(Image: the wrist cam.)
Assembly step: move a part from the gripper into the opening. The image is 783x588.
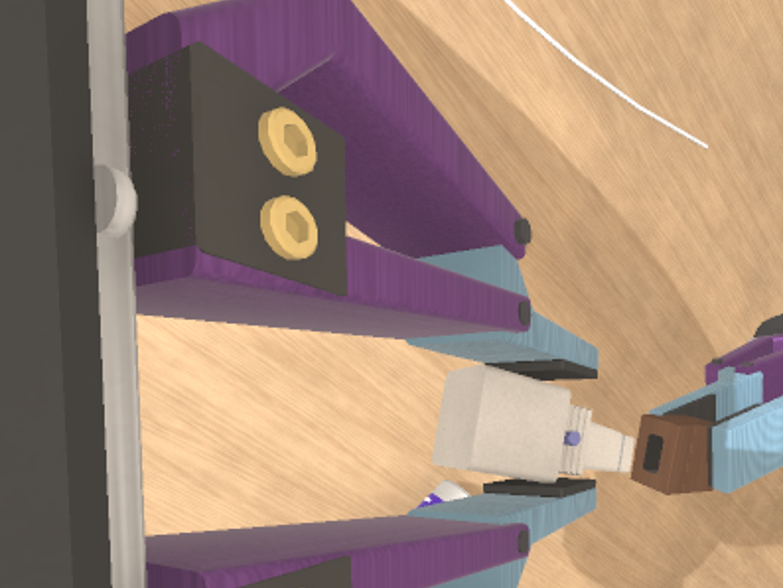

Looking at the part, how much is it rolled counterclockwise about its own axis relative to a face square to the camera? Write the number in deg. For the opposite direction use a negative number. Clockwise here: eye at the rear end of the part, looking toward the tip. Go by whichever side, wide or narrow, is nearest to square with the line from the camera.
6
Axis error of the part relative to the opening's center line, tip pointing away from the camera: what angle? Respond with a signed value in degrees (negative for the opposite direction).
-1
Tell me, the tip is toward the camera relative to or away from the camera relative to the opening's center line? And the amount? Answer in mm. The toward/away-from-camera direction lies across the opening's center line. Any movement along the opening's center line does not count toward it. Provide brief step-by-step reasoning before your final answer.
Tip at [626, 454], opening at [653, 453]
Gap along the axis ≈ 12.2 mm
Pushed straight in, it lands at [653, 453]
Its miss has a component of 0.4 px toward the camera
Scale that way ≈ 2.24 px/mm
Offset = 0.4 / 2.24 = 0.2 mm
Answer: 0.2 mm toward
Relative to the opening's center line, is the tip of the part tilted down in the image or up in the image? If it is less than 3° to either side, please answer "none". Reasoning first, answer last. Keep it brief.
Tip at [626, 454]
50 mm back along its center line: [488, 424]
If it were straight, that would be at [487, 459]
The difference has a component of 34.9 px up in the image
At about 3.76 px/mm, that's 34.9 / 3.76 = 9.3 mm
Its rear end leans asin(9.3 / 50) = 11° that way, so its tip points down in the image
Answer: down
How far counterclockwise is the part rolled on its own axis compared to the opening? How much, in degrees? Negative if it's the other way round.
13
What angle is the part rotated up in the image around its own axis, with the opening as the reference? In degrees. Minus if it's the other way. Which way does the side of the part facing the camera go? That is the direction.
13
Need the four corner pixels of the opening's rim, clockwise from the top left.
[649, 432], [664, 437], [657, 475], [642, 469]
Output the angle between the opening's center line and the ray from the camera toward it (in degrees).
44
